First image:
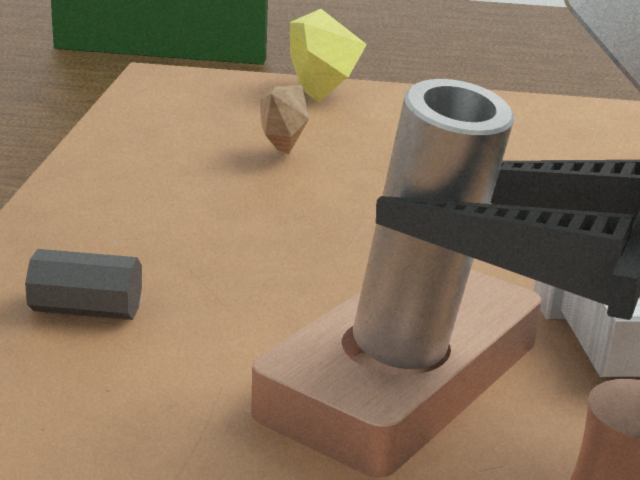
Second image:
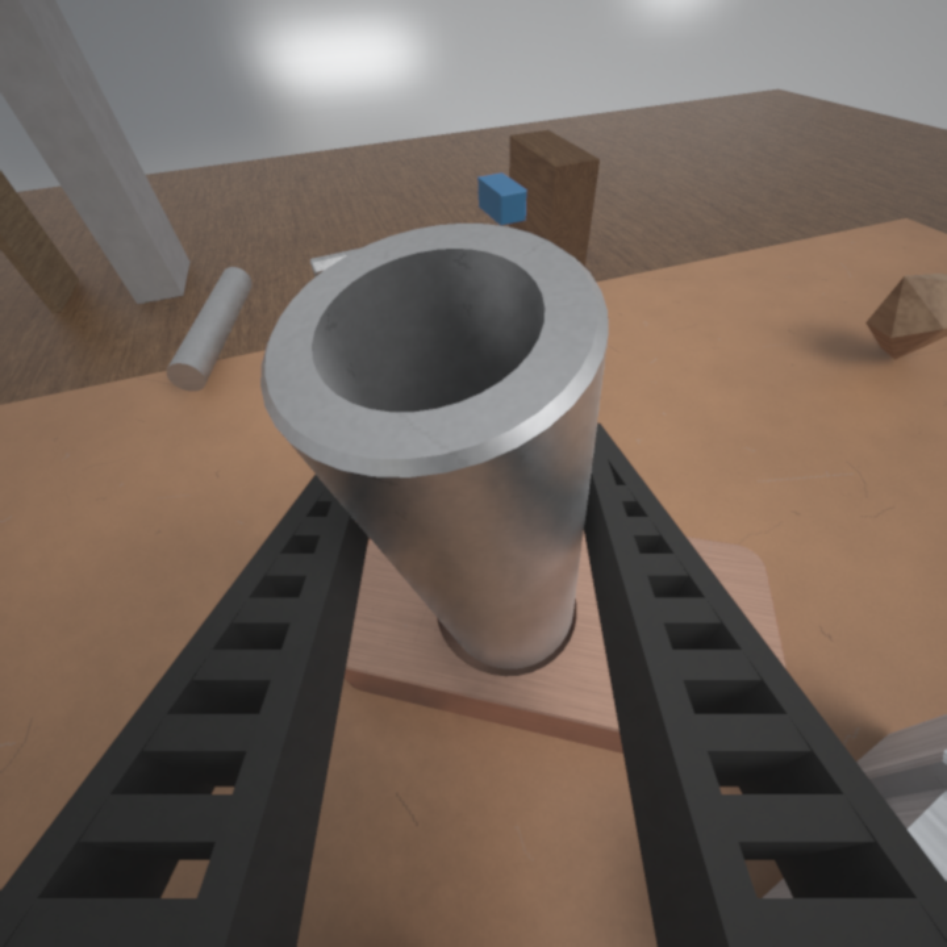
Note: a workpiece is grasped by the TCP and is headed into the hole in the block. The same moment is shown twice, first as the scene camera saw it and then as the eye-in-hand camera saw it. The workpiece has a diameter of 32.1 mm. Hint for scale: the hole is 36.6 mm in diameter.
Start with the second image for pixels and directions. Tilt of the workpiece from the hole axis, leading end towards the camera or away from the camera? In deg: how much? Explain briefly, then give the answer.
Leading end at [509, 601]
50 mm back along its center line: [482, 511]
If it were straight, that would be at [512, 470]
The difference has a component of 38.3 px towards the camera
At about 4.7 px/mm, that's 38.3 / 4.7 = 8.1 mm
Its top leans asin(8.1 / 50) = 9° that way, so its leading end points away from the camera
Final answer: 9 degrees away

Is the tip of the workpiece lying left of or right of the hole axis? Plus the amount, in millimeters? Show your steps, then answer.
Leading end at [509, 601], hole at [505, 603]
Gap along the axis ≈ 3.2 mm
Pushed straight in, it lands at [508, 606]
Its miss has a component of 3.0 px right
Scale that way ≈ 3.86 px/mm
Offset = 3.0 / 3.86 = 0.8 mm
Final answer: 0.8 mm right

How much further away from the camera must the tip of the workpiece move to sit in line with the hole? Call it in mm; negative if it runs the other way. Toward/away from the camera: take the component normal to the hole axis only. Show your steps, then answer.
The second image: leading end at [509, 601], hole at [505, 603]
The first image: leading end at [400, 336], hole at [396, 344]
Let g be the gap along the axis, d the offset away from the second image's camera, and s the offset to the right in the second image
s ≈ 0.8 mm
In the second image it looks 0.5 mm out along the axis: 0.43 g + 0.9 d - 0.01 s = 0.5
In the first image it looks 2.9 mm out along the axis: 0.86 g + 0.18 d + 0.48 s = 2.9
Solving: g = 3.1 mm, d = -0.9 mm
Final answer: 0.9

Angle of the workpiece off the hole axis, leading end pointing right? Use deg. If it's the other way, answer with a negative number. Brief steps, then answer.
Leading end at [509, 601]
50 mm back along its center line: [482, 511]
If it were straight, that would be at [512, 470]
The difference has a component of 28.8 px left
At about 6.05 px/mm, that's 28.8 / 6.05 = 4.8 mm
Its top leans asin(4.8 / 50) = 6° that way, so its leading end points right
Final answer: 6

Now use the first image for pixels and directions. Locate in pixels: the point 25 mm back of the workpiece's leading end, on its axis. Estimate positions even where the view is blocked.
[415, 277]

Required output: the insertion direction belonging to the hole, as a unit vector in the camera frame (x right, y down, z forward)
[-0.05, 0.90, 0.43]

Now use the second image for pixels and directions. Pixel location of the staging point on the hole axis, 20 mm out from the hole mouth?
[506, 564]

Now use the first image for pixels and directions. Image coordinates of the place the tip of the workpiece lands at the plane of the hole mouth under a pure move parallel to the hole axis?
[399, 344]

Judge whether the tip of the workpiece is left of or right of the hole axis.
Right

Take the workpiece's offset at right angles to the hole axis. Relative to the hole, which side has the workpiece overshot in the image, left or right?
Right
